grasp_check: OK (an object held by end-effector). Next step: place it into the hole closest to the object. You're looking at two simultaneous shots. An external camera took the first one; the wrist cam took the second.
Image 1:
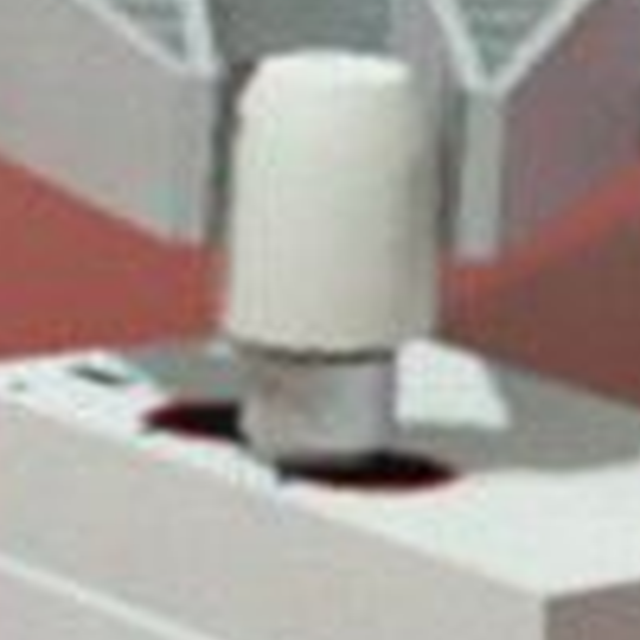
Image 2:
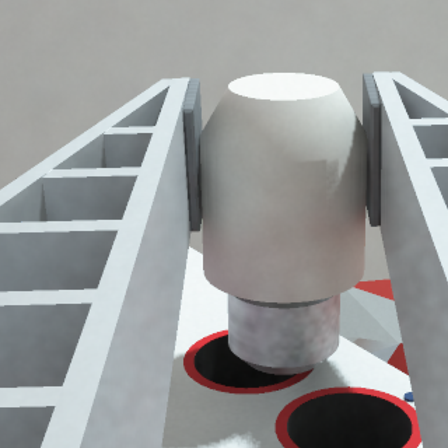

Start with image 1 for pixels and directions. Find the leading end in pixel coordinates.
(318, 452)
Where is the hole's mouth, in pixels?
(366, 470)
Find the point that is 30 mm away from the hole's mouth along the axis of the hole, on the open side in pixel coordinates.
(383, 187)
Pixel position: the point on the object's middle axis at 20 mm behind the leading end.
(326, 265)
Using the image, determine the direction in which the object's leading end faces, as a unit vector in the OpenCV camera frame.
[-0.04, 0.99, 0.15]
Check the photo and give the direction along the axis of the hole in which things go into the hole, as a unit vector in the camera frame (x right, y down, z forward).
[-0.06, 0.99, 0.12]
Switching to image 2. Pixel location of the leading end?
(283, 355)
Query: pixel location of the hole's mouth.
(250, 358)
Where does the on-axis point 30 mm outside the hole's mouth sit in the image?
(244, 169)
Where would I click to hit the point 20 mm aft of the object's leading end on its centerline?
(283, 229)
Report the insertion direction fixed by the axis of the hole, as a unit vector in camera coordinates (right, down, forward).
[0.02, 0.93, 0.36]
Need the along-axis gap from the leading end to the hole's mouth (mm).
1
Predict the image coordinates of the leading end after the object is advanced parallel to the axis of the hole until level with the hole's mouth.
(283, 363)
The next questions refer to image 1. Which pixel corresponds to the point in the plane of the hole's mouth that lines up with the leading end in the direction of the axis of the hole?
(317, 464)
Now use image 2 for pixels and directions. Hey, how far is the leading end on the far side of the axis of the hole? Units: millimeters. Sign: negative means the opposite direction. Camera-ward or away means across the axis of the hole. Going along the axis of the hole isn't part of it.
-2
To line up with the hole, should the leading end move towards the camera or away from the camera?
Away
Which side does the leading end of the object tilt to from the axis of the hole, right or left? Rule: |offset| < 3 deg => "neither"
neither
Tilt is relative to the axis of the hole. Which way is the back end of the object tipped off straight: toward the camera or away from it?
The back end is tipped away from the camera.
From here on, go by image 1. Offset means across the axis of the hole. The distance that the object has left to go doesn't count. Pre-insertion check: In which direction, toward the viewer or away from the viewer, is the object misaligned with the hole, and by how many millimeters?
Away from the viewer, 1 mm
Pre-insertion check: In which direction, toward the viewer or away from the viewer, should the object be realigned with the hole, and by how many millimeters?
Toward the viewer, 1 mm
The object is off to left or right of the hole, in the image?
Left
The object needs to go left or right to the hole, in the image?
Right
